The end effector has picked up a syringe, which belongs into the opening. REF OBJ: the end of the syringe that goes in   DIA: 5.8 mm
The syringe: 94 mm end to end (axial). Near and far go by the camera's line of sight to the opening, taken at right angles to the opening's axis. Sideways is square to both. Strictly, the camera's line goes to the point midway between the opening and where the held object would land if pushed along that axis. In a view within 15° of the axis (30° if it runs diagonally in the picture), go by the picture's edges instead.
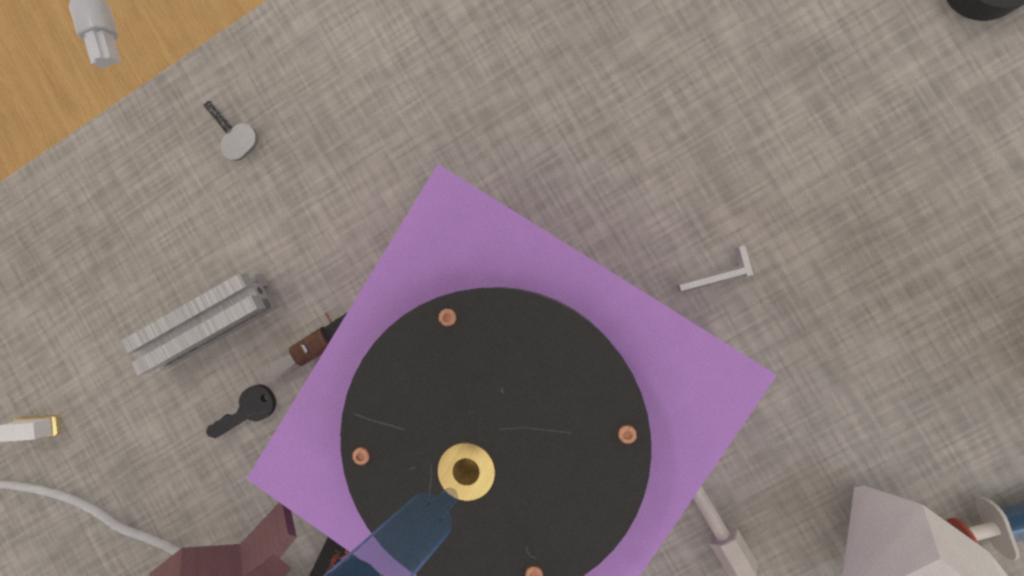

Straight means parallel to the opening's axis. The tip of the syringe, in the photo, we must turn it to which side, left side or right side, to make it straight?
left

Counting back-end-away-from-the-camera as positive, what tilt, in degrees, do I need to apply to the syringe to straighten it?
-6 degrees

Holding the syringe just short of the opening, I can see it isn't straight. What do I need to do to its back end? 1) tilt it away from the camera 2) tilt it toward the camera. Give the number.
2

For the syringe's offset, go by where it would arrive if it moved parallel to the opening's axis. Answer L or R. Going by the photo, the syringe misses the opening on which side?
L

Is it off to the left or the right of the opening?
left

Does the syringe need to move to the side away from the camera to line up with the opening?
Yes
